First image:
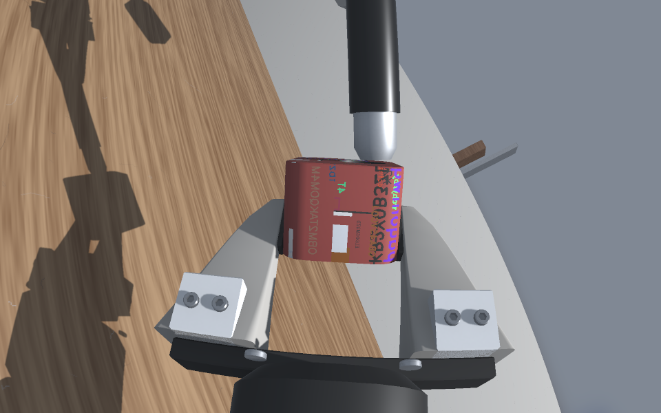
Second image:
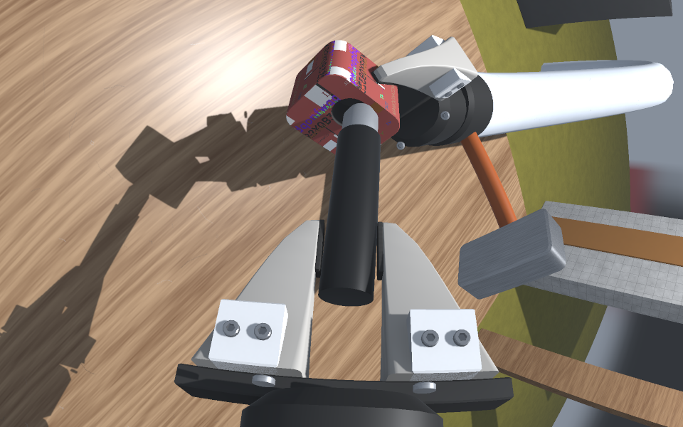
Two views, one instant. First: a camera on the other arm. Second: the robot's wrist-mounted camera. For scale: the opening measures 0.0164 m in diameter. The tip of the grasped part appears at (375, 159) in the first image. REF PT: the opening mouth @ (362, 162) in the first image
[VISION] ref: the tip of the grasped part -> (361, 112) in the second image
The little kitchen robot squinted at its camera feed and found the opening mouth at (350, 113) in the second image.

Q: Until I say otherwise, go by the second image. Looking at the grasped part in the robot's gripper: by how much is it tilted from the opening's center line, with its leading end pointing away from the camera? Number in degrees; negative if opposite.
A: -4.4
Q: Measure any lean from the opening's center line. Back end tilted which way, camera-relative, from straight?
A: Away from the camera.
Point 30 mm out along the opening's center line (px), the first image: (366, 74)
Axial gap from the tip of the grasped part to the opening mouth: 1.3 mm
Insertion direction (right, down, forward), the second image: [0.07, -0.81, 0.59]
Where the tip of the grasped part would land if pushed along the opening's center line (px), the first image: (375, 163)
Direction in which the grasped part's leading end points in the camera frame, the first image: [0.03, 0.98, 0.20]
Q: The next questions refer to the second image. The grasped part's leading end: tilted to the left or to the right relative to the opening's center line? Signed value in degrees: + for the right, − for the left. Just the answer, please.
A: 1.2
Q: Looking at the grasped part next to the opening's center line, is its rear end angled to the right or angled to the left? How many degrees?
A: 1.2 degrees left
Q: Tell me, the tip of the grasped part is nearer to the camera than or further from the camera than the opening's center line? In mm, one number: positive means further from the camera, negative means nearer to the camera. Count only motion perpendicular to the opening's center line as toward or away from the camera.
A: -2.1
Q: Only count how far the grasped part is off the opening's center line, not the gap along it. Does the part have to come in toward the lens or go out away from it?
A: out
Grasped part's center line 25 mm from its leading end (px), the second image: (357, 158)
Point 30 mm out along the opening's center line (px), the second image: (346, 164)
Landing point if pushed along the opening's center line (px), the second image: (361, 110)
